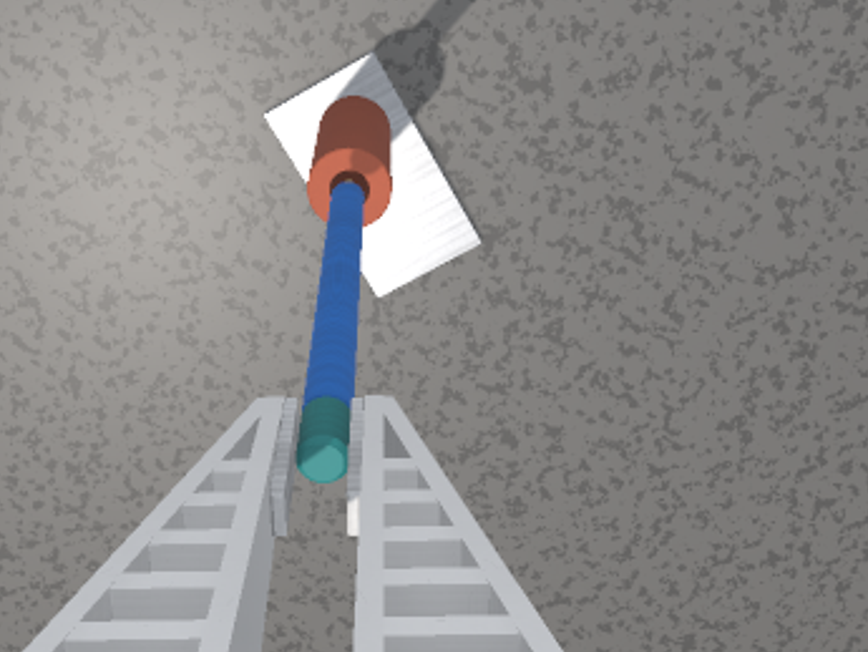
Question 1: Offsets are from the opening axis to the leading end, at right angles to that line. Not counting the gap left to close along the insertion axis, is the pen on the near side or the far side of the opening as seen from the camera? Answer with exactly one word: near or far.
near
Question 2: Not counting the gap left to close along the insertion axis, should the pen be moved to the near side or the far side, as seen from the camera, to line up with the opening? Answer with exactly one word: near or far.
far
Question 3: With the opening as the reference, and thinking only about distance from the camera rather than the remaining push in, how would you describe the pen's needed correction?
Further from the camera
